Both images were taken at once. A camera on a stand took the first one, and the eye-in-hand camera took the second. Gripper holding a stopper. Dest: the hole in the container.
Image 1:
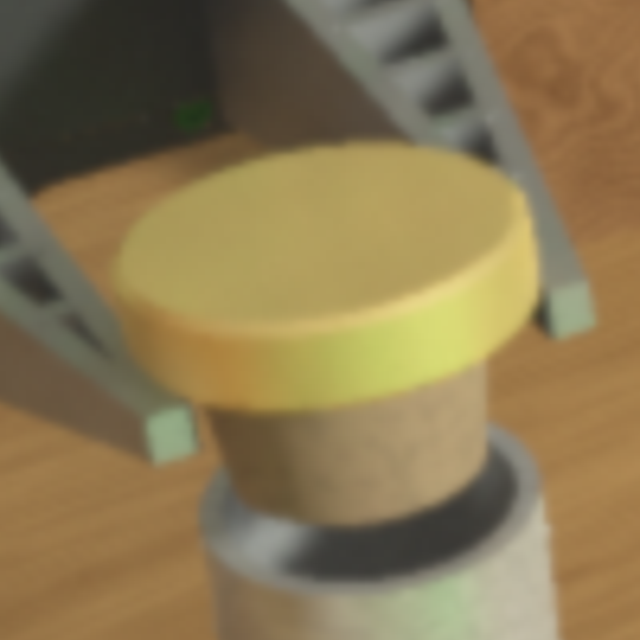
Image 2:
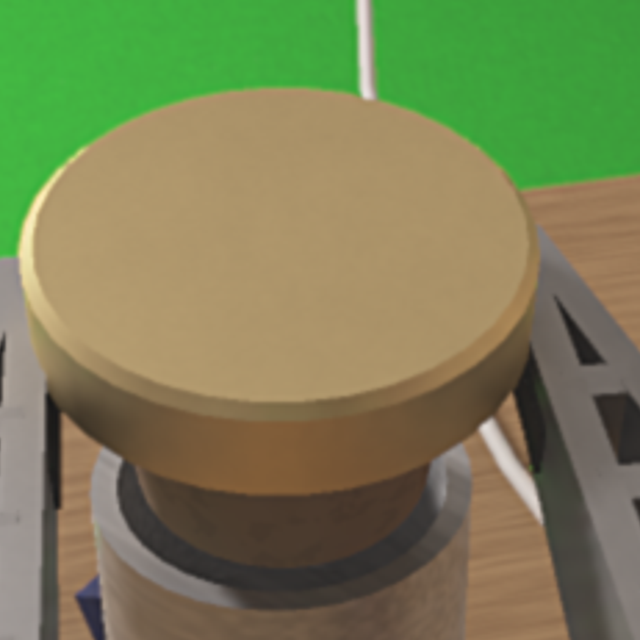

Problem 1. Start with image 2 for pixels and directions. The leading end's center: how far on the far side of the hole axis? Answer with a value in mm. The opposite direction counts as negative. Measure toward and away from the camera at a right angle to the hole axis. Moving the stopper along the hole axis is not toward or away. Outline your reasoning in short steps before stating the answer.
Image 2: leading end at (283, 456), hole at (281, 477)
Image 1: leading end at (359, 463), hole at (369, 498)
Let g be the gap along the axis, d the offset away from image 2's camera, and s the offset to the right in image 2
s ≈ 0.2 mm
In image 2 it looks 1.8 mm out along the axis: 0.77 g + 0.64 d = 1.8
In image 1 it looks 3.6 mm out along the axis: 0.83 g - 0.53 d - 0.14 s = 3.6
Solving: g = 3.5 mm, d = -1.4 mm
So: -1.4

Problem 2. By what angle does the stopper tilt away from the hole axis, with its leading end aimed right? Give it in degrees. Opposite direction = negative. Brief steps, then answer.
Leading end at (283, 456)
20 mm back along its center line: (281, 285)
If it were straight, that would be at (278, 269)
The difference has a component of 2.9 px right
At about 12.21 px/mm, that's 2.9 / 12.21 = 0.2 mm
Its tail end leans asin(0.2 / 20) = 1° that way, so its leading end points left
So: -1

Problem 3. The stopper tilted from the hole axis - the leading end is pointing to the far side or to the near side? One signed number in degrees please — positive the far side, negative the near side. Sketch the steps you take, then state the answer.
If it were straight, the stopper would be seen about 51° from end-on
It's seen about 44° from end-on
Its tail end leans 51 - 44 = 7° to the near side, so its leading end points to the far side
So: 7
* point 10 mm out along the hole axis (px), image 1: (358, 414)
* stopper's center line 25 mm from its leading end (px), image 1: (319, 238)
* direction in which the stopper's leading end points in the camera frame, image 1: [0.10, 0.84, 0.53]
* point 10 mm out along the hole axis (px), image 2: (279, 389)
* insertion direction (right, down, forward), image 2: [0.01, 0.81, 0.59]
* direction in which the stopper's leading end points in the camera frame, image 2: [-0.01, 0.74, 0.68]
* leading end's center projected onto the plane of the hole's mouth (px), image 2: (284, 486)
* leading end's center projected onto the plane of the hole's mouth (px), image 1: (363, 491)

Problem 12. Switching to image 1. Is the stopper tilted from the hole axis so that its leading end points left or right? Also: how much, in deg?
right, 2°

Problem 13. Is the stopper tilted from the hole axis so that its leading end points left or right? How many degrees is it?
right, 2°
